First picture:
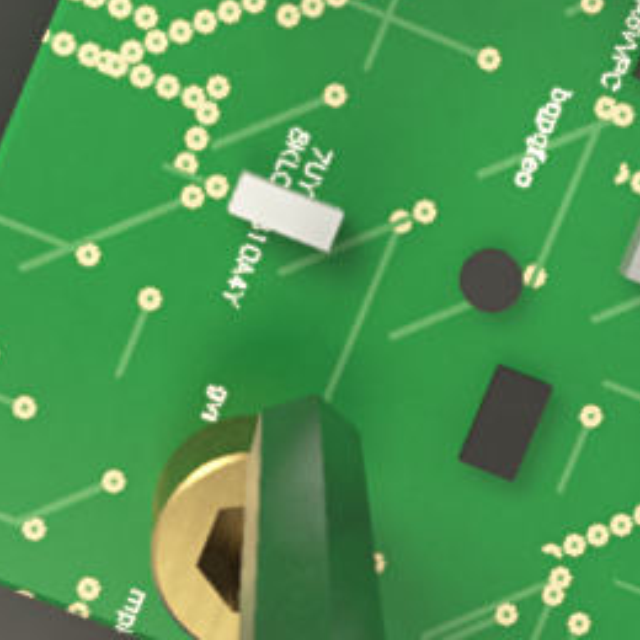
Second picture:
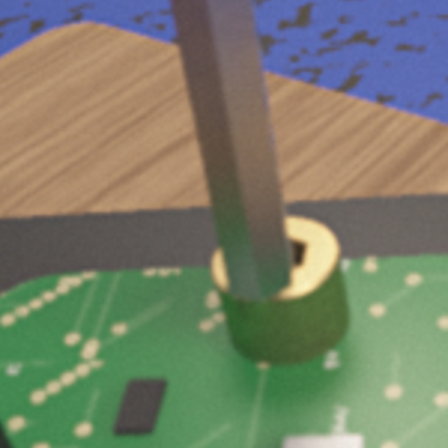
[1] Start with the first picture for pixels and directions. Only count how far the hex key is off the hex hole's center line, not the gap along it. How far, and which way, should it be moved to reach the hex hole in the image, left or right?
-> 5 mm left
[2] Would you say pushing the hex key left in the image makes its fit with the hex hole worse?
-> No
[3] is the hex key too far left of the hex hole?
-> no
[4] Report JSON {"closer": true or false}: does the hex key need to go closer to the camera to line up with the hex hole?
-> {"closer": false}
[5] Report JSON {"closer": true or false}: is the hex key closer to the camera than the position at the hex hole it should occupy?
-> {"closer": true}
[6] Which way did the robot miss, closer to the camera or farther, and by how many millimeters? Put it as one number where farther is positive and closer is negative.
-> -9 mm
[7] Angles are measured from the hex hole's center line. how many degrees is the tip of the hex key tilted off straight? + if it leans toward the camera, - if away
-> +3°
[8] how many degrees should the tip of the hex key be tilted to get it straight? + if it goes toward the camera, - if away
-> -3°
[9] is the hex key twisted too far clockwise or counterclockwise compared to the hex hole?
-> counterclockwise
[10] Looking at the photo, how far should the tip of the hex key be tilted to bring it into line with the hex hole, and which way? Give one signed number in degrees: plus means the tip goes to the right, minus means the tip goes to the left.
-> -4°
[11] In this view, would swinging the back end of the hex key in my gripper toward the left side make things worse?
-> Yes
